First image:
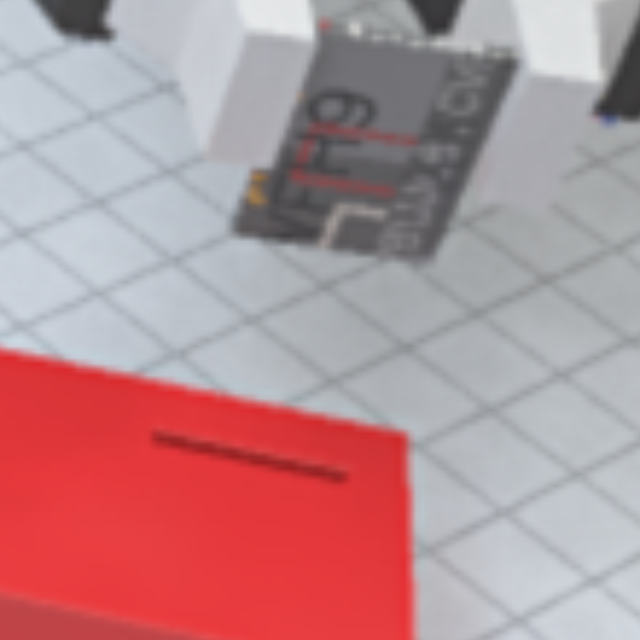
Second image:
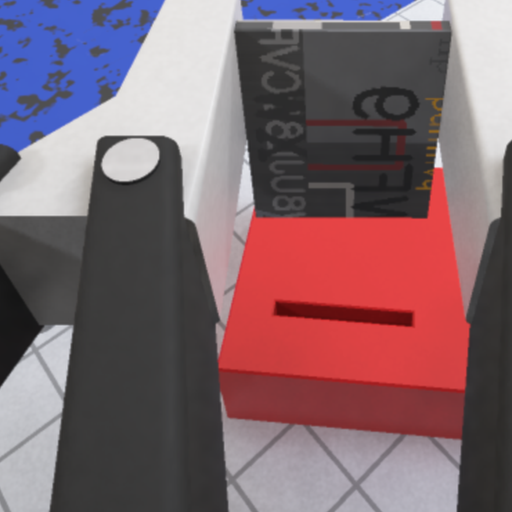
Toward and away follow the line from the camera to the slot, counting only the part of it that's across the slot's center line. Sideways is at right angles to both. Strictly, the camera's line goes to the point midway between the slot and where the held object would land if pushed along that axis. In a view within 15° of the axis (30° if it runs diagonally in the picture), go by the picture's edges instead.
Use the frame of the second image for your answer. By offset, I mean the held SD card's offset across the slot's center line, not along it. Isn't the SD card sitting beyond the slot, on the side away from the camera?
No
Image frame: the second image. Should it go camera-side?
No.
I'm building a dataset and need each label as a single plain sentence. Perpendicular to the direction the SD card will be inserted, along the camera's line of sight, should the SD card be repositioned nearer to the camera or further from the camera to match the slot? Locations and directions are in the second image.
It should be repositioned further from the camera.
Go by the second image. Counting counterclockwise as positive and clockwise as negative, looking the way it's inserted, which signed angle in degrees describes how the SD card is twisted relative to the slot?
5.0°
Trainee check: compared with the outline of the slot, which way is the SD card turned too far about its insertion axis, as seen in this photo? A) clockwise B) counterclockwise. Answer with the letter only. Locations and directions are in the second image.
B
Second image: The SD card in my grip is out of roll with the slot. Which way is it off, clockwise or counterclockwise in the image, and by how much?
Counterclockwise, by 5.0°.
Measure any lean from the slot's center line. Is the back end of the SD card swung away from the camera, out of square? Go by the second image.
Yes
